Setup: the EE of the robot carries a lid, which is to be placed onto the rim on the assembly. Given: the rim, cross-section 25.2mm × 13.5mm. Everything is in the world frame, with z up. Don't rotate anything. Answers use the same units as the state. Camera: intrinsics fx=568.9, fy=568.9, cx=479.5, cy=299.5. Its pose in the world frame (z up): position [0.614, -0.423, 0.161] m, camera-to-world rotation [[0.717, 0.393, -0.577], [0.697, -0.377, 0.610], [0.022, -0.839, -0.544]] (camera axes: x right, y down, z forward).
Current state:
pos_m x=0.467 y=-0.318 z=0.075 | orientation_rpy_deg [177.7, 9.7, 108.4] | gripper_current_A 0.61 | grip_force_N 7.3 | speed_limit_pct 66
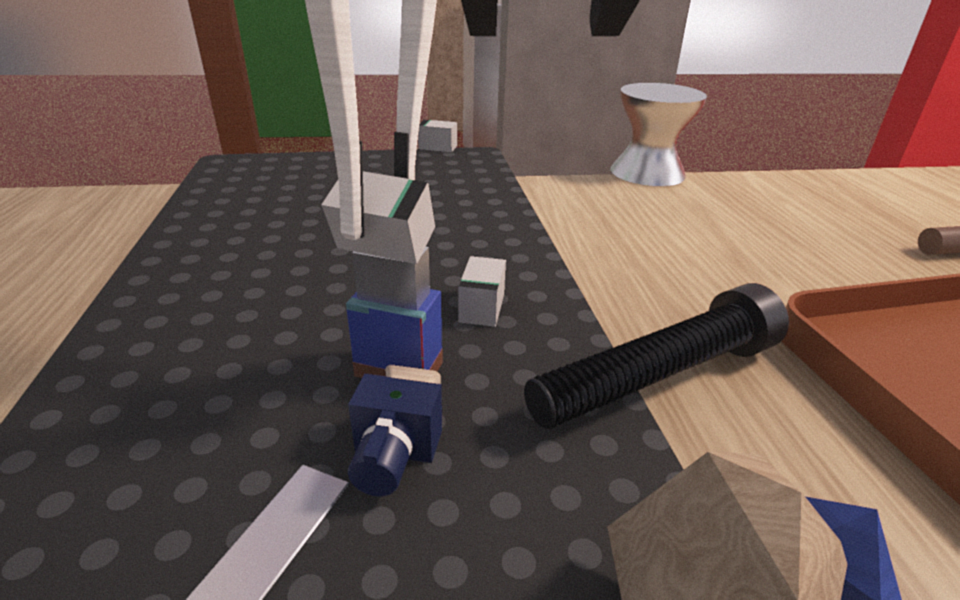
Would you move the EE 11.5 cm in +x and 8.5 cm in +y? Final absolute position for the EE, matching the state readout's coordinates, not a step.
x=0.582 y=-0.233 z=0.075

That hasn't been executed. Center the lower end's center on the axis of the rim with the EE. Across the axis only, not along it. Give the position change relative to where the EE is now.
x=-0.007 y=0.006 z=0.000
